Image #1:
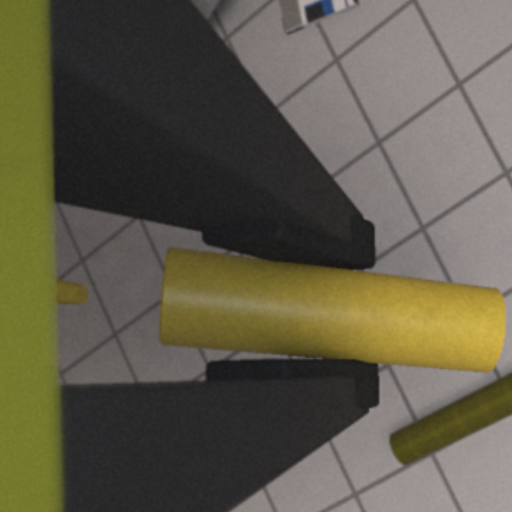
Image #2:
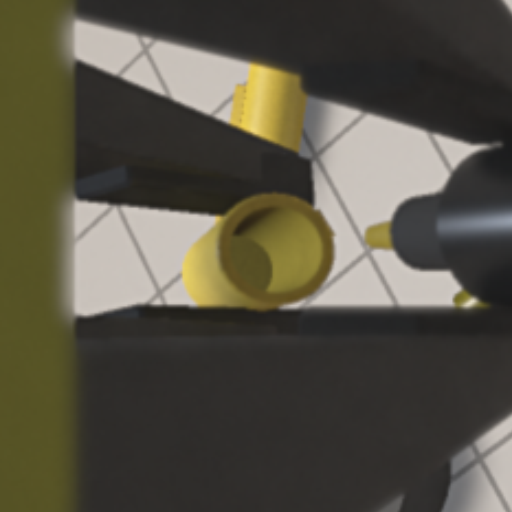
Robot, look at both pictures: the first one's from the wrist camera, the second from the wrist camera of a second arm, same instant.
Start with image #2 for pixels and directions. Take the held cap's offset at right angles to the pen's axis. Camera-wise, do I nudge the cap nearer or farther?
farther
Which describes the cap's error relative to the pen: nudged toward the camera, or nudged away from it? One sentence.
It's nudged toward the camera.
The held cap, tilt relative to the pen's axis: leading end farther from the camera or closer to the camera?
closer
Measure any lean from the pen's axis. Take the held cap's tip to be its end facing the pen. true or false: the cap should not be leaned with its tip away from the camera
false
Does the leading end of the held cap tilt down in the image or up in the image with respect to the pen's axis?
up
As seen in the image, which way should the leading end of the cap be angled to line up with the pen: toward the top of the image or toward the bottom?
bottom
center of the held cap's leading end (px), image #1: (164, 295)
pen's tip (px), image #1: (82, 294)
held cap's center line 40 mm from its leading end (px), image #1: (436, 324)
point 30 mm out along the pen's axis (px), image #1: (283, 319)
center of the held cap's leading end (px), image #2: (276, 249)
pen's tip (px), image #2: (374, 236)
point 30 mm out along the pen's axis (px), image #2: (244, 245)
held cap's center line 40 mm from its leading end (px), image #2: (237, 269)
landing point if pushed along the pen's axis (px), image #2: (341, 245)
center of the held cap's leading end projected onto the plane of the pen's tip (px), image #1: (66, 283)
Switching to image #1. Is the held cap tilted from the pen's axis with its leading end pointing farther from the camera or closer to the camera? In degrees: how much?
closer, 21 deg
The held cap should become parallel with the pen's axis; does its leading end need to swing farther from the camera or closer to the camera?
farther
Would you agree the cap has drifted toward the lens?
Yes
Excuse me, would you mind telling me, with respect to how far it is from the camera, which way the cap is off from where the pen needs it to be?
Too near the camera
